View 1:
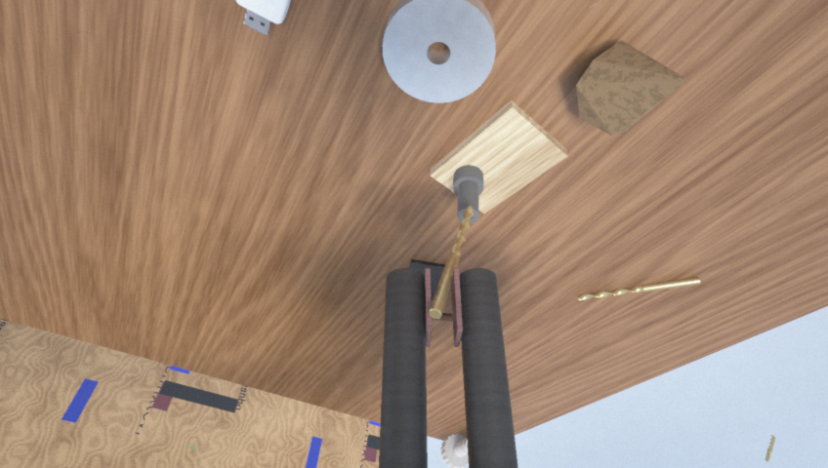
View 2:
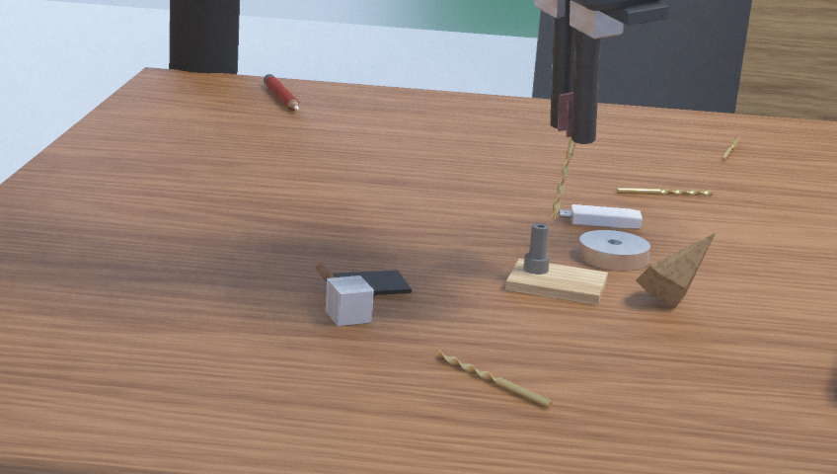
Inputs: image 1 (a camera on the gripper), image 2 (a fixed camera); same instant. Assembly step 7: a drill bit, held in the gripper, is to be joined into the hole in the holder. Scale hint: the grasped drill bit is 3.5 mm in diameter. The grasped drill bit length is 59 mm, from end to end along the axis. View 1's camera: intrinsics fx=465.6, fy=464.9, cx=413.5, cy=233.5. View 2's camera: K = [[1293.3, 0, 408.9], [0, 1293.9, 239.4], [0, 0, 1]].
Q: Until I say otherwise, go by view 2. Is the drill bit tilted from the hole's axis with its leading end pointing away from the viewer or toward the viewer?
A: Toward
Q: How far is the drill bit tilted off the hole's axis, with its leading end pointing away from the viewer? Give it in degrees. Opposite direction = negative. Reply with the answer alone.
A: -17.8
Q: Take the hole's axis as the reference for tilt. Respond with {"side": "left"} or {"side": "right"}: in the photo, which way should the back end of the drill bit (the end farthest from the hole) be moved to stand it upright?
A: {"side": "left"}
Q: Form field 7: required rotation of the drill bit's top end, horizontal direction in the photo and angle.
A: Left, 8.1°
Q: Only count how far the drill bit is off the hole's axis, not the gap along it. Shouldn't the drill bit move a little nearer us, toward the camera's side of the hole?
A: Yes
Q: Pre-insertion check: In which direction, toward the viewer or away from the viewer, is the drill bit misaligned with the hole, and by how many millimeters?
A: Away from the viewer, 3.2 mm
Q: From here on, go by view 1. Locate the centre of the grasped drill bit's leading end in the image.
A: (470, 209)
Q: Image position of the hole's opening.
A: (468, 216)
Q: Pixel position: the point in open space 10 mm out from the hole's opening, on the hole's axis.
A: (467, 235)
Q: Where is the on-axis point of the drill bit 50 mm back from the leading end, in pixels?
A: (441, 293)
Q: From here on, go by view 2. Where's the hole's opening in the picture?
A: (540, 226)
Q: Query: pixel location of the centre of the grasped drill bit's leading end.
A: (553, 218)
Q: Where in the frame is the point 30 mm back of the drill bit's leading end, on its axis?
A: (568, 158)
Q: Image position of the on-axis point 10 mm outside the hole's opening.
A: (542, 206)
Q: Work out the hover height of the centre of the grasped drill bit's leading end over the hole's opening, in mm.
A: 3.2 mm
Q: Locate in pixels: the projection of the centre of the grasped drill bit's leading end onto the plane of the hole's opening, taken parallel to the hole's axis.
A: (552, 225)
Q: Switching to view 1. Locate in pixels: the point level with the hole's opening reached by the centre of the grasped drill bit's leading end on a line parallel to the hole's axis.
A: (470, 203)
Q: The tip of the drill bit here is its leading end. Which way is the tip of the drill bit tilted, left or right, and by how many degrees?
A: Right, 9.0 degrees
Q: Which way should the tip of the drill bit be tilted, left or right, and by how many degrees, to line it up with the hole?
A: Left, 9.0 degrees
